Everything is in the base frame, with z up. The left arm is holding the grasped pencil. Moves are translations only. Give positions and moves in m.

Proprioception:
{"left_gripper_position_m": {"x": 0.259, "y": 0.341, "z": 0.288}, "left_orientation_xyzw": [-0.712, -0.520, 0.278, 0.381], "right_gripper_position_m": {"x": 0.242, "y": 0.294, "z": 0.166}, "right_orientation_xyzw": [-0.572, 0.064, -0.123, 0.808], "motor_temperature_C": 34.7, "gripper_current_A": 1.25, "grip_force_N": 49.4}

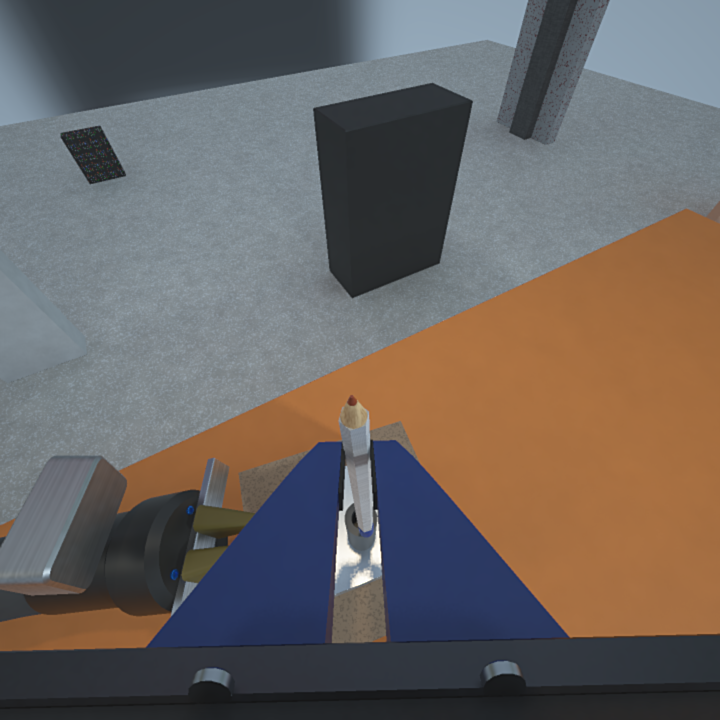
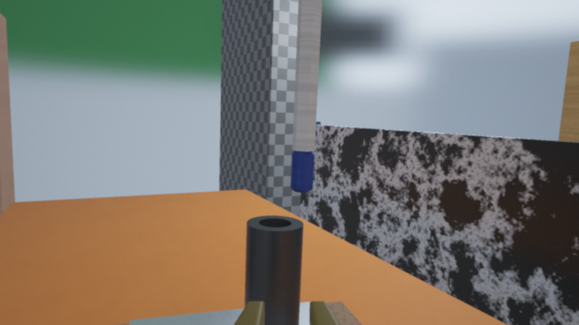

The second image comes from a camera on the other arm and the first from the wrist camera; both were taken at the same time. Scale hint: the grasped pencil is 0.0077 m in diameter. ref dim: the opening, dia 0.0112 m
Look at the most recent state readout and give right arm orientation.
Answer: [-0.572, 0.064, -0.123, 0.808]

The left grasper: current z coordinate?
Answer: 0.288
